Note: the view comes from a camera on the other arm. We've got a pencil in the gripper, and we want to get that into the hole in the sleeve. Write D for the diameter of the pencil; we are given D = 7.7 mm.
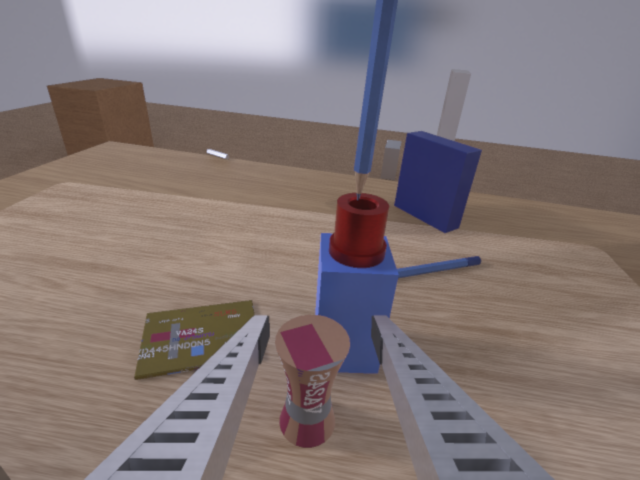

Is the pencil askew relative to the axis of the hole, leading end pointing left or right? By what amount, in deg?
left, 1°

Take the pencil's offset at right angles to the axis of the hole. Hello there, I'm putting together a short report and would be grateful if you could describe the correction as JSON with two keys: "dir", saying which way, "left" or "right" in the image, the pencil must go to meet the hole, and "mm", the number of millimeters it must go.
{"dir": "right", "mm": 2.6}

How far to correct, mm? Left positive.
-2.6 mm

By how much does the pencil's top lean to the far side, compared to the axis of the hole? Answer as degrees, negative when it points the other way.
-2

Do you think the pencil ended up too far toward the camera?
No
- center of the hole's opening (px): (363, 203)
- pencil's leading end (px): (357, 199)
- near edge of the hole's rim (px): (362, 208)
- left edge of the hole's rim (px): (349, 201)
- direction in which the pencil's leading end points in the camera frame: [-0.08, 0.84, 0.54]
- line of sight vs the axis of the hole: 66°
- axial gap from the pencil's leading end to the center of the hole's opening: 0.2 mm
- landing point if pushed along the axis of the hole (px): (357, 199)
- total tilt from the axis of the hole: 2°
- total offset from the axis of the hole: 3.8 mm
